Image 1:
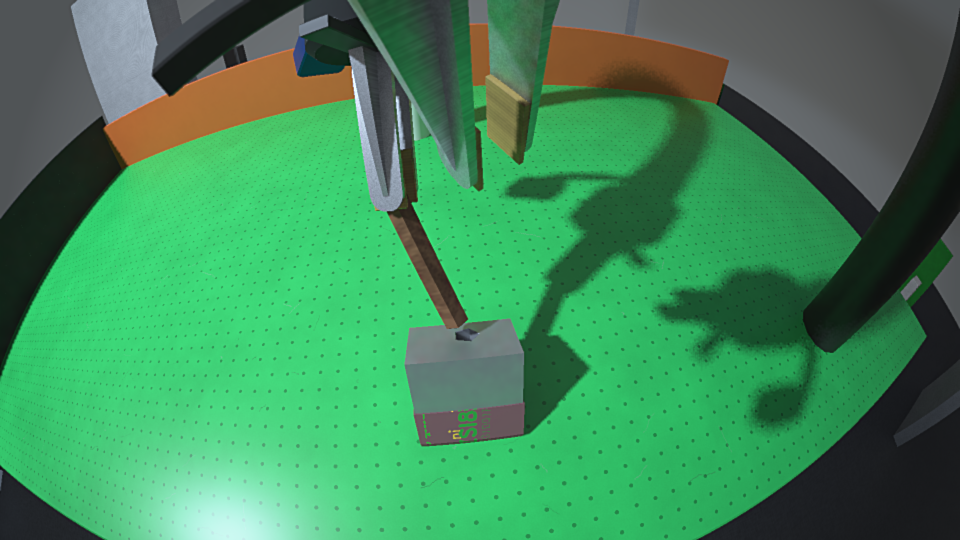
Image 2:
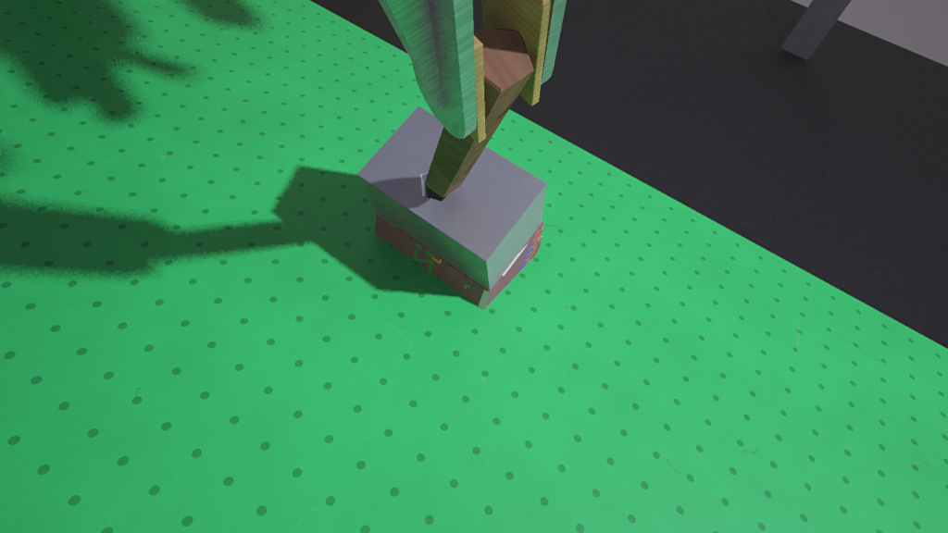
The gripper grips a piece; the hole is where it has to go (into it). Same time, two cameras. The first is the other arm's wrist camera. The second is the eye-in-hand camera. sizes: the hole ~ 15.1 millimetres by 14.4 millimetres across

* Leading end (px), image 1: [457, 323]
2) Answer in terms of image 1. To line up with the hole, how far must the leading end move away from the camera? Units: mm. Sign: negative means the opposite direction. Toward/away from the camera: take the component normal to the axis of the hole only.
0.1
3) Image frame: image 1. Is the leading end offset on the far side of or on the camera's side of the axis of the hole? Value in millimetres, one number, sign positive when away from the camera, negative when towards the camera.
-0.1
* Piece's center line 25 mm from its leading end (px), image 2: [451, 160]
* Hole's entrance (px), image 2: [436, 184]
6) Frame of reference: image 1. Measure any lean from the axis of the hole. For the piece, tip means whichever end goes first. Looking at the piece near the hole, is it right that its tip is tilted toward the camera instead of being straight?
Yes
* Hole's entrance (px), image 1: [466, 334]
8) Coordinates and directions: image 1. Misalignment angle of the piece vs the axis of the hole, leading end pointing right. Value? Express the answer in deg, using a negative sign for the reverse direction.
20
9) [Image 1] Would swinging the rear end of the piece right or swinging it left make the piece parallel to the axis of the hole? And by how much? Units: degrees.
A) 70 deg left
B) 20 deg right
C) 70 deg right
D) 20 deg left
B
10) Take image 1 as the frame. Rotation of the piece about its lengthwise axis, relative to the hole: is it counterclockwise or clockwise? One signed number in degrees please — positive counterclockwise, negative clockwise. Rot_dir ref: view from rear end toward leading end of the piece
-15
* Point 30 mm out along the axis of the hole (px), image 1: [462, 291]
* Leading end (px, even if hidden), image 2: [442, 179]
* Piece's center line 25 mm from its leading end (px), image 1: [439, 288]
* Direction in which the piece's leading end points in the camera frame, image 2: [-0.18, 0.09, 0.98]
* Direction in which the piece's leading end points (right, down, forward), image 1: [0.40, 0.86, 0.32]
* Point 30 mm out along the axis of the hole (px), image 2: [425, 143]
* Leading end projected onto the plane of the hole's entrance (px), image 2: [445, 190]
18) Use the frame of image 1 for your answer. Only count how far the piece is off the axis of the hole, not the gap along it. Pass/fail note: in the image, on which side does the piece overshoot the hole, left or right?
Left
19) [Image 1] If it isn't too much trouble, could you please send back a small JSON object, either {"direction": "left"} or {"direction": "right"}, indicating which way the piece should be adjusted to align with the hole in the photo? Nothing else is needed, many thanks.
{"direction": "right"}
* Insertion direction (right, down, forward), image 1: [0.05, 0.93, 0.37]
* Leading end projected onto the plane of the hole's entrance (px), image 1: [458, 335]
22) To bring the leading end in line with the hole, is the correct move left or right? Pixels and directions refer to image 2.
Left
